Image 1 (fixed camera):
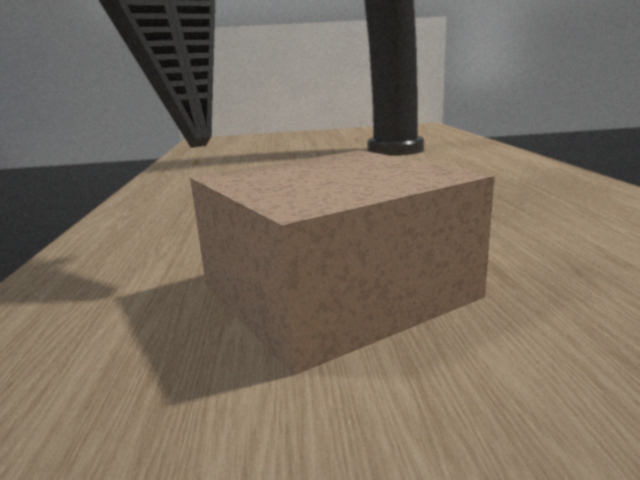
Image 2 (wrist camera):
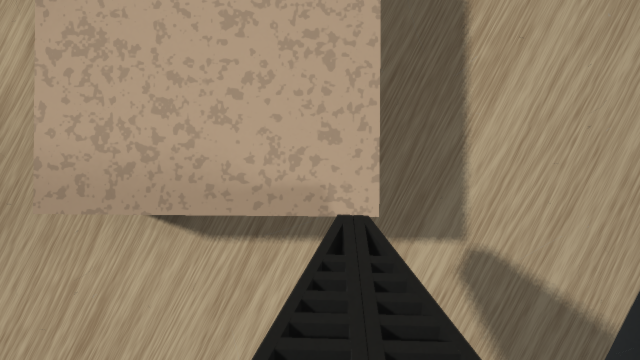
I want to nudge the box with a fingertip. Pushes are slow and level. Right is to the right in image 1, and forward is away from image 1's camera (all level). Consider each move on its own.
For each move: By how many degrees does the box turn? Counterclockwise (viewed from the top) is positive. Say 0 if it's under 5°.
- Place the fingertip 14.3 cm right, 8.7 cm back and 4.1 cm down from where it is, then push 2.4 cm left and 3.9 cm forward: 7
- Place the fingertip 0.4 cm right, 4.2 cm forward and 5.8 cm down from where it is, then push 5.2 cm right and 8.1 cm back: 21
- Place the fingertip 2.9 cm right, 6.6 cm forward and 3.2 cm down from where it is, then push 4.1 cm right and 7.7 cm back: 0
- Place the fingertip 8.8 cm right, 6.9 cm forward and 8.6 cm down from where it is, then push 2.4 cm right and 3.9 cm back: -16
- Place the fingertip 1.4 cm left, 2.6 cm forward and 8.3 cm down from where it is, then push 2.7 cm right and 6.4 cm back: 20
